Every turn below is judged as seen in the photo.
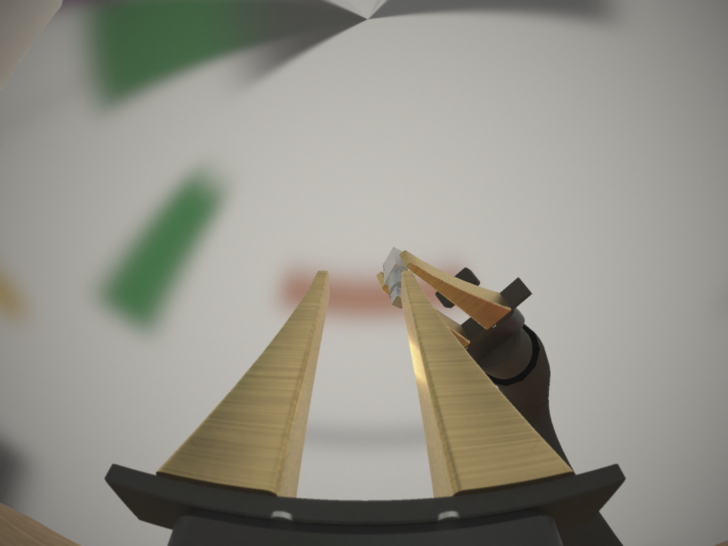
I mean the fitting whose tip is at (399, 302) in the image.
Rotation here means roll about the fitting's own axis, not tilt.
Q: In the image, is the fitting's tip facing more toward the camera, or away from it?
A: toward
